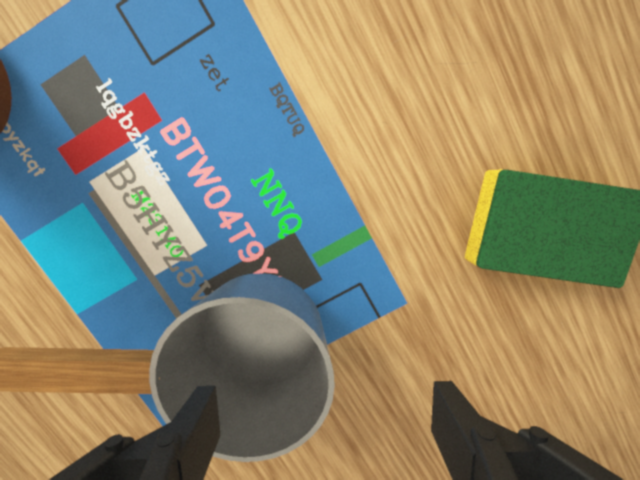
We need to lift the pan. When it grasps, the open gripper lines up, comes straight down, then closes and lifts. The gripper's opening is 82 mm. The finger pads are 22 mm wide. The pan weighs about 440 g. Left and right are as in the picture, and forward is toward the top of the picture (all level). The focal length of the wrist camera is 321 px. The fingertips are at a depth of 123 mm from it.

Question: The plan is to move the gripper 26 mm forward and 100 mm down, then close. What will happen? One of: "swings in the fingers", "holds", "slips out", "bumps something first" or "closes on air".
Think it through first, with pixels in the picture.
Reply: Open fingertips: (261, 270) and (383, 267)
Their height above the table: 31 mm
Way in: a finger hits the pan at (251, 298).
Answer: bumps something first
